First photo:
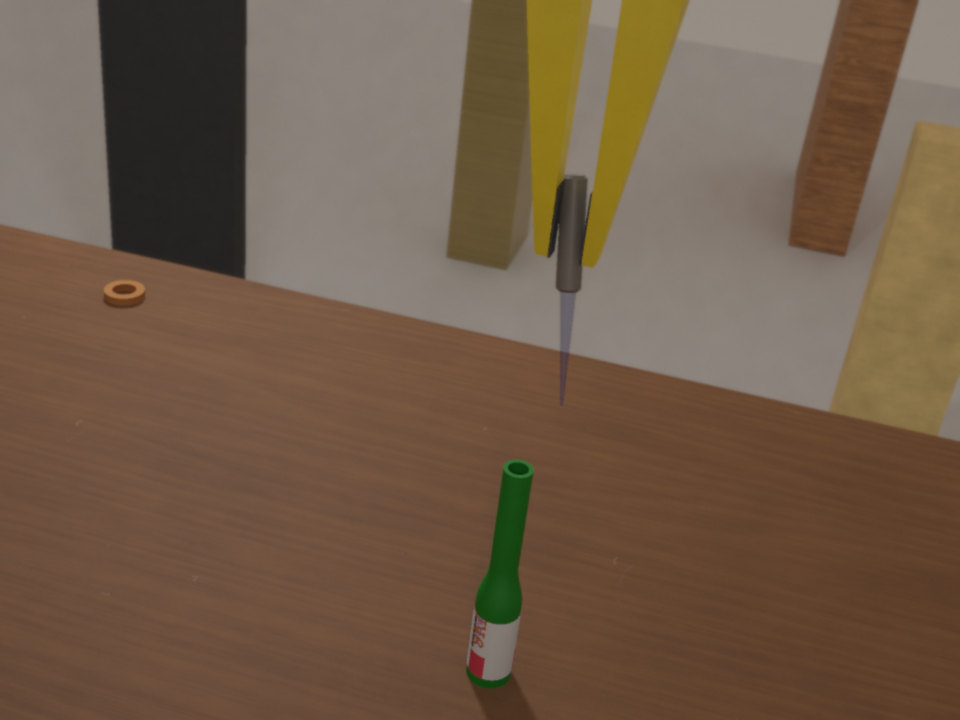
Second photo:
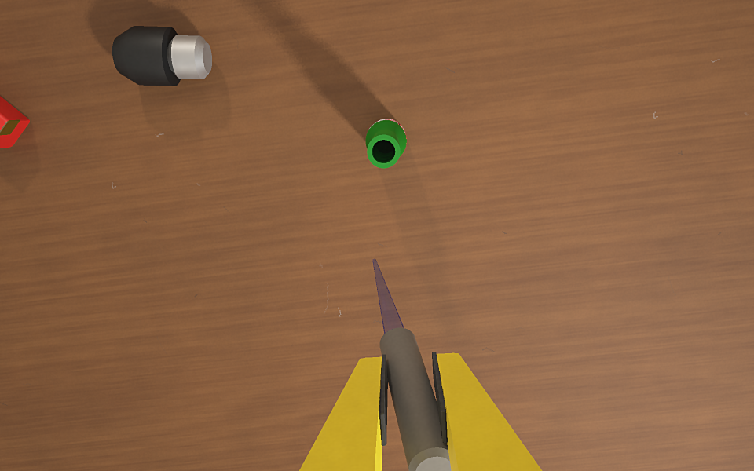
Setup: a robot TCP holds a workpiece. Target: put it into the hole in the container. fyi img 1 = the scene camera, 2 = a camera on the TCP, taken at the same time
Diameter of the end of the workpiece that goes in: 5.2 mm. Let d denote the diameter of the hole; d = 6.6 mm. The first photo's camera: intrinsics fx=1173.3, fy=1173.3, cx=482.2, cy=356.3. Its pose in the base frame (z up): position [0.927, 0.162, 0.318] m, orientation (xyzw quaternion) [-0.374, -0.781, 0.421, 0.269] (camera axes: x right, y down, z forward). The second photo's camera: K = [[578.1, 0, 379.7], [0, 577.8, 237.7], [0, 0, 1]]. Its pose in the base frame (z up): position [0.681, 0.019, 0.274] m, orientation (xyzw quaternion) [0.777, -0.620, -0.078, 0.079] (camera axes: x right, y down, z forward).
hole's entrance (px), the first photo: [518, 468]
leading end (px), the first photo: [561, 405]
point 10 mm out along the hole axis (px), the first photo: [522, 441]
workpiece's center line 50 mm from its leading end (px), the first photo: [570, 252]
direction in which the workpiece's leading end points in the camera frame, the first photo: [-0.04, 0.97, 0.24]
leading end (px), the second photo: [374, 260]
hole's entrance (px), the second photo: [383, 151]
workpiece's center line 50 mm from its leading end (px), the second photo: [407, 376]
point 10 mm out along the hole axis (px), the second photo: [382, 154]
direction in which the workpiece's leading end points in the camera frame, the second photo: [-0.14, -0.44, 0.89]
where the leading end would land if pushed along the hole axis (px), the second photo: [375, 253]
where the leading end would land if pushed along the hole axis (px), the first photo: [558, 424]
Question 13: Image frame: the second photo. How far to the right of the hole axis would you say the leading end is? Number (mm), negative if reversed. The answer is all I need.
-2.4
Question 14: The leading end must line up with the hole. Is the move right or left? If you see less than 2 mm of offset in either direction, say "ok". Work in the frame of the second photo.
right
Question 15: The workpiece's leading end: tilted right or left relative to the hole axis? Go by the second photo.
left
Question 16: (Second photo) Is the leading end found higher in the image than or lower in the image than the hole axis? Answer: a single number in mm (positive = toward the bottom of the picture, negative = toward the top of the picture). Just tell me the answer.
29.8
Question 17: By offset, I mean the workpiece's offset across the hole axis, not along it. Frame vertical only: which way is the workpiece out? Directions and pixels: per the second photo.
Toward the bottom
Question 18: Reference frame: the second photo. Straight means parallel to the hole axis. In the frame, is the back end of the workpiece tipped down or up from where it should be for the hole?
down
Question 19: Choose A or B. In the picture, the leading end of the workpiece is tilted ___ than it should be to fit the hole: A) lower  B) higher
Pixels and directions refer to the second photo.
B
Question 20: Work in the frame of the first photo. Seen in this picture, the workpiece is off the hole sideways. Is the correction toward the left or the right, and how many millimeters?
Toward the left, 10.2 mm
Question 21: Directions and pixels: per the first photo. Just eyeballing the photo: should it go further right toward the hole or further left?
It should go further left.
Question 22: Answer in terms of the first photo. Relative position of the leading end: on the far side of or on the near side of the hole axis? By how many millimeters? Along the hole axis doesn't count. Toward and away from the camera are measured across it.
far side, 28.1 mm
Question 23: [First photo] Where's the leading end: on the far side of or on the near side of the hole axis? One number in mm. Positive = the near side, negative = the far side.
-28.1
